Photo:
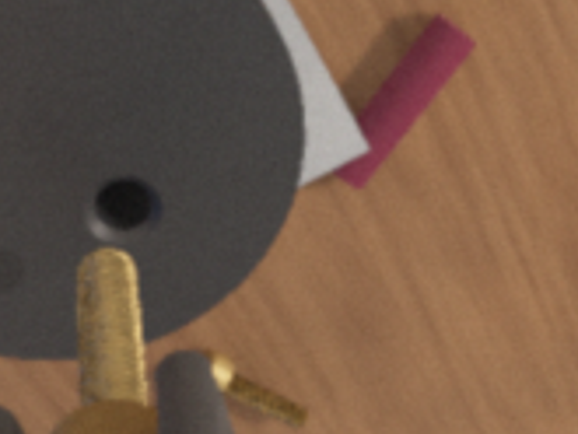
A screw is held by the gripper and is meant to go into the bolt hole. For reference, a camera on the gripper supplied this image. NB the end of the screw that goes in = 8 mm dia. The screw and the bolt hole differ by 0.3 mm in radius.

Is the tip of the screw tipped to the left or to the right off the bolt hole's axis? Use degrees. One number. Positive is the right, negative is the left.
0
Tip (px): (106, 271)
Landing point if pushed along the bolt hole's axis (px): (105, 235)
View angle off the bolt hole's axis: 30°
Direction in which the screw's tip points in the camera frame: [-0.03, -0.61, 0.79]
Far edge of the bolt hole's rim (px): (124, 235)
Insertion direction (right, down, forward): [-0.03, -0.61, 0.79]
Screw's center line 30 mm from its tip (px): (113, 415)
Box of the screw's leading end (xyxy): [79, 248, 134, 294]

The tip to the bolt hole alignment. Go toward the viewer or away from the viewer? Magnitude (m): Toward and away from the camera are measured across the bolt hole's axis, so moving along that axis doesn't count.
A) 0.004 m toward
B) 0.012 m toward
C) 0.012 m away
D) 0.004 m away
A

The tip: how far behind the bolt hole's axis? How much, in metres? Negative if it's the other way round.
0.004
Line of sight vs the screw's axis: 33°
